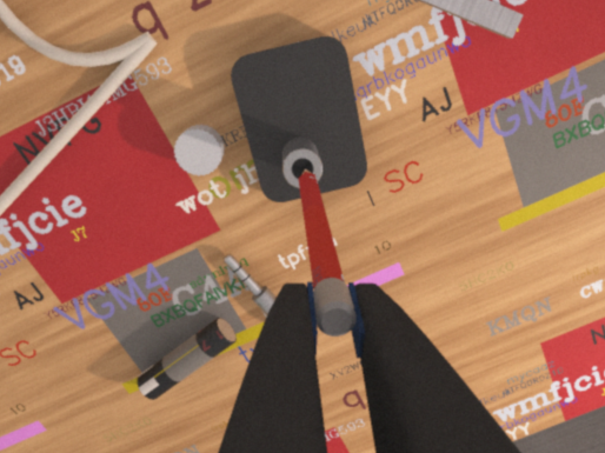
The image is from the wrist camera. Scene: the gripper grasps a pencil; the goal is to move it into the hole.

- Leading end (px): [305, 170]
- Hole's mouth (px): [302, 169]
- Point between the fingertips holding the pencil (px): [329, 294]
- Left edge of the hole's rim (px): [291, 169]
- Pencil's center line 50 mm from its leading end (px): [312, 204]
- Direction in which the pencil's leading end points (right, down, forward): [-0.07, -0.40, 0.92]

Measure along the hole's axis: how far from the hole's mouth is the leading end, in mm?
Hard to tell when looking along the axis: roughly 12 to 36 mm. A side view would help.
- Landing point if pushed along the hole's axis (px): [303, 161]

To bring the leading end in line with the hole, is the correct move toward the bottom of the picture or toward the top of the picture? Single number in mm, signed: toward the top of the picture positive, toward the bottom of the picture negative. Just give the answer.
-3
